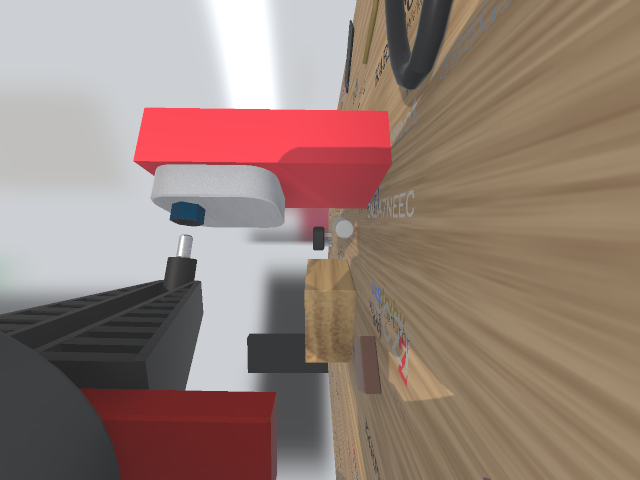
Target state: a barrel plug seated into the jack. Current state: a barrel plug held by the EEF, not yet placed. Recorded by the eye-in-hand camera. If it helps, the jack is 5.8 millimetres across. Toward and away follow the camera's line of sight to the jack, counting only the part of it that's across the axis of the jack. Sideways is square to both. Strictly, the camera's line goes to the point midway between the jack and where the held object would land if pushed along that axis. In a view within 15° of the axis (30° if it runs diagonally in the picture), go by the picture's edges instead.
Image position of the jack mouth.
[187, 222]
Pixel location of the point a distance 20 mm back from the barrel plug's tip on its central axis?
[179, 279]
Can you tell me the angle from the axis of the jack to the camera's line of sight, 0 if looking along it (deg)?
75 degrees
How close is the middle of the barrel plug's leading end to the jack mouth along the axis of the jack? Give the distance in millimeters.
3 mm
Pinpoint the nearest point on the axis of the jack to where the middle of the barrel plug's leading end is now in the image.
[186, 230]
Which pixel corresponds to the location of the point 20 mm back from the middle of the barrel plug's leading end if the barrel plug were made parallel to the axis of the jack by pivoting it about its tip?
[180, 279]
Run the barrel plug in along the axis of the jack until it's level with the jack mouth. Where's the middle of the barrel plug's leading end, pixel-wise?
[187, 228]
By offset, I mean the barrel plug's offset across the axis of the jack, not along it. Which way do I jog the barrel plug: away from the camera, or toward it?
toward
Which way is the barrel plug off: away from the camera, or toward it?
away
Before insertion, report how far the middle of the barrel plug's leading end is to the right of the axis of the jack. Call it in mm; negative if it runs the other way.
1
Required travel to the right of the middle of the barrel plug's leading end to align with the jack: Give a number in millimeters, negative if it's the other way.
-1
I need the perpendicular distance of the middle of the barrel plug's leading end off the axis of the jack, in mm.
11 mm
